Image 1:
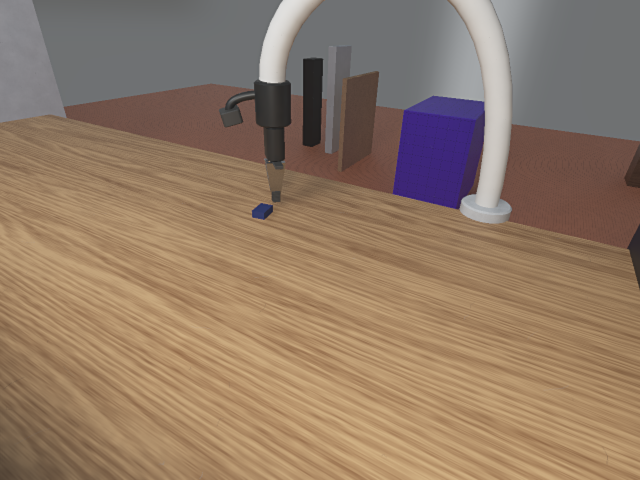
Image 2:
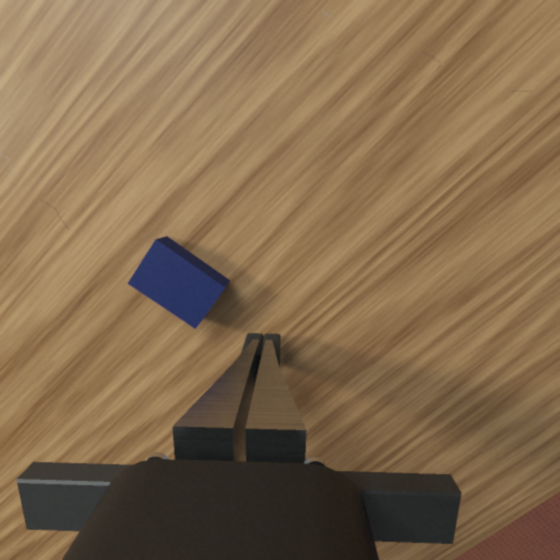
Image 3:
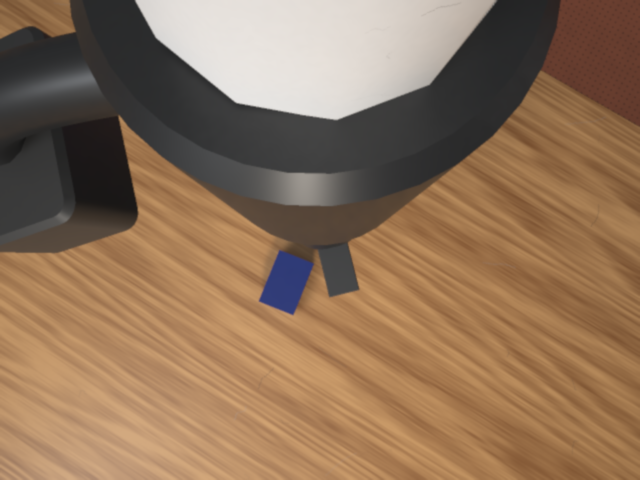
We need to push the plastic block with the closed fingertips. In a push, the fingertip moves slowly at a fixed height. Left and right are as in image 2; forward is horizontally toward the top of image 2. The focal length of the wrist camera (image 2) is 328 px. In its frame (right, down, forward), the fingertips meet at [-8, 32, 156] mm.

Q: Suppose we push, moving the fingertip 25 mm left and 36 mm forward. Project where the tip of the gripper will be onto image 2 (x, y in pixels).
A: [206, 272]

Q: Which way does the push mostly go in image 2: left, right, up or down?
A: up

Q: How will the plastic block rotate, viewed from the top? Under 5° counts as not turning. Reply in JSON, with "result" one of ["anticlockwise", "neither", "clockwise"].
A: {"result": "anticlockwise"}

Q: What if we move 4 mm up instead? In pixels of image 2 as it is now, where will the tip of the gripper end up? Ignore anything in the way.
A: [262, 352]
